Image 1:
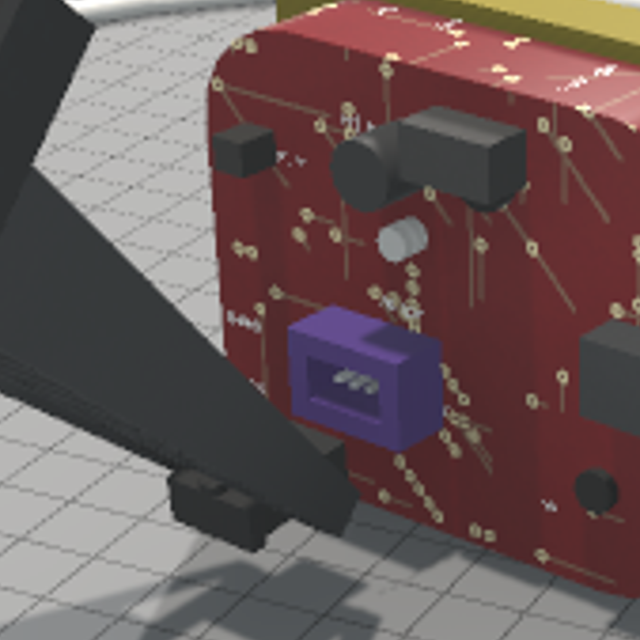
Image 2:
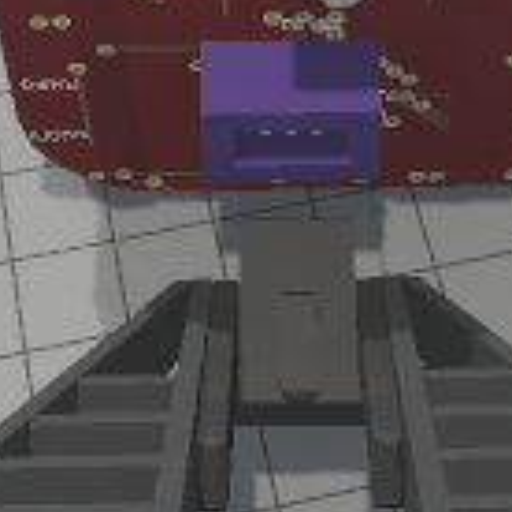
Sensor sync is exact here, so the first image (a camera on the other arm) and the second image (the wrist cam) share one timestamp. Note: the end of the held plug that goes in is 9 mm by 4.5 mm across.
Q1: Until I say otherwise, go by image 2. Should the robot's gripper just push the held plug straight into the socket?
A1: No. Tilt the held plug's rear end 5° nearer to the camera, pivoting on its tip. Shift the held plug 4 mm nearer to the camera. Then slide it straight in.
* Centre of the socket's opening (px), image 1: (343, 390)
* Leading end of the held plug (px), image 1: (314, 445)
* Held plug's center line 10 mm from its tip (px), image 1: (246, 491)
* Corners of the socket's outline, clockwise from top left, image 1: (306, 355), (378, 380), (380, 425), (308, 399)
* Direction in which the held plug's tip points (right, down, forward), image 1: [0.55, -0.51, 0.66]
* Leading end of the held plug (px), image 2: (296, 229)
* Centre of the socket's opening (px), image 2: (291, 148)
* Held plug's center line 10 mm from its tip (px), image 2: (297, 348)
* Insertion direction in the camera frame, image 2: [-0.02, -0.77, 0.63]
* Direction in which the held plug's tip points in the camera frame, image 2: [-0.02, -0.82, 0.57]
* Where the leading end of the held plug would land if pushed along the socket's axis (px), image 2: (295, 176)
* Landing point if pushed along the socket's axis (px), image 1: (346, 427)
